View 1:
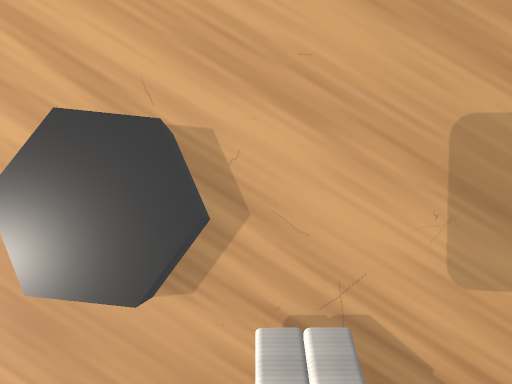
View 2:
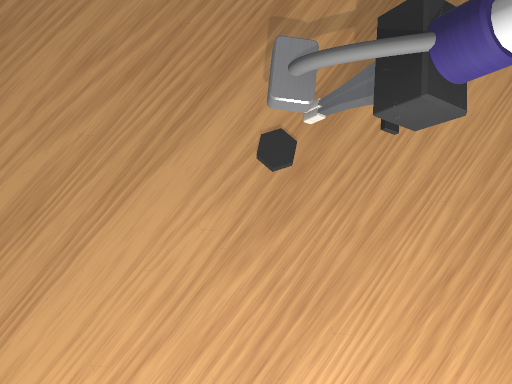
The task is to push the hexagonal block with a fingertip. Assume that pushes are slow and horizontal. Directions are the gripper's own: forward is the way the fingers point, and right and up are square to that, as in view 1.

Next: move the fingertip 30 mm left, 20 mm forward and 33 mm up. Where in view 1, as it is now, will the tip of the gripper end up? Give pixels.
(168, 169)

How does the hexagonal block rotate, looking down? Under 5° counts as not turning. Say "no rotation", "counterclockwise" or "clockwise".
counterclockwise
